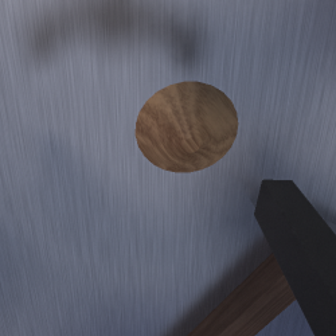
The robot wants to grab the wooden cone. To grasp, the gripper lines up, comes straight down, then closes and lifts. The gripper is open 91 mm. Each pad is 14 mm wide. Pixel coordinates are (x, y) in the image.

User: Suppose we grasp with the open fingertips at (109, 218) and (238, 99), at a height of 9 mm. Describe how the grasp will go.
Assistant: It slips out of the fingers as they lift.
